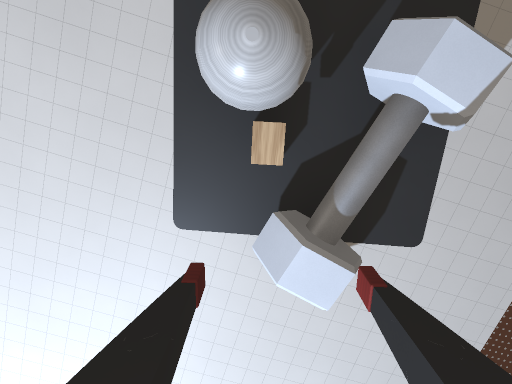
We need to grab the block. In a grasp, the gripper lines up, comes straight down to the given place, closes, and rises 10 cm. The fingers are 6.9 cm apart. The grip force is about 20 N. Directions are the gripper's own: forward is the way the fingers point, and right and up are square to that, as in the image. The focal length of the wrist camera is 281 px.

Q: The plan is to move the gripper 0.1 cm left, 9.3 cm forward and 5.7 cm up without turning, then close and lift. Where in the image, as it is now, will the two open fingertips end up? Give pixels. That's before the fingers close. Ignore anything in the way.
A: [225, 136] and [320, 137]

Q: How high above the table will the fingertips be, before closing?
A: 0.7 cm

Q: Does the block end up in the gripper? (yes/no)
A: yes

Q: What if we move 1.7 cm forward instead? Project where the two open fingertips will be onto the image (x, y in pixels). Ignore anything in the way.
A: [211, 257] and [346, 260]

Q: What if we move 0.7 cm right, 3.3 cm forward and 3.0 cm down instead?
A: [229, 291] and [345, 294]
